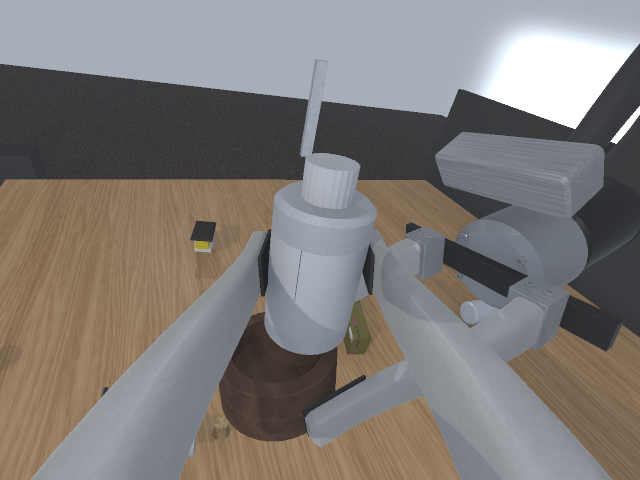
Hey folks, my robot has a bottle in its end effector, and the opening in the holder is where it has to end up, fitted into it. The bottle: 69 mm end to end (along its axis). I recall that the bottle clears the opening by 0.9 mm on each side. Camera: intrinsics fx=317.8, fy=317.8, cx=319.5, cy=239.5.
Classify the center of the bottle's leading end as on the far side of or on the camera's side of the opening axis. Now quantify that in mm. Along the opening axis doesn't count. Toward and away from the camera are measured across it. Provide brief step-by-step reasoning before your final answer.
Leading end at (305, 324), opening at (277, 345)
Gap along the axis ≈ 3.9 mm
Pushed straight in, it lands at (305, 332)
Its miss has a component of 12.4 px away from the camera
Scale that way ≈ 1.71 px/mm
Offset = 12.4 / 1.71 = 7.3 mm
Final answer: far side, 7.3 mm
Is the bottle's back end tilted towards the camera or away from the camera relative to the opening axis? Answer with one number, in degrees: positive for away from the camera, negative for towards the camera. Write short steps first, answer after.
Leading end at (305, 324)
50 mm back along its center line: (323, 216)
If it were straight, that would be at (305, 209)
The difference has a component of 5.8 px towards the camera
At about 1.0 px/mm, that's 5.8 / 1.0 = 5.8 mm
Its back end leans asin(5.8 / 50) = 7° that way, so its leading end points away from the camera
Final answer: -7
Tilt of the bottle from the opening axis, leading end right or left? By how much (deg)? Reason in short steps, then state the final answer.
Leading end at (305, 324)
50 mm back along its center line: (323, 216)
If it were straight, that would be at (305, 209)
The difference has a component of 16.6 px right
At about 2.92 px/mm, that's 16.6 / 2.92 = 5.7 mm
Its back end leans asin(5.7 / 50) = 7° that way, so its leading end points left
Final answer: left, 7 degrees
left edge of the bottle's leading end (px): (269, 323)
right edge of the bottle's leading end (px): (340, 325)
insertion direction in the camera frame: [-0.02, 0.91, 0.41]
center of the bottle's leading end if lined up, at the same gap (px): (277, 337)
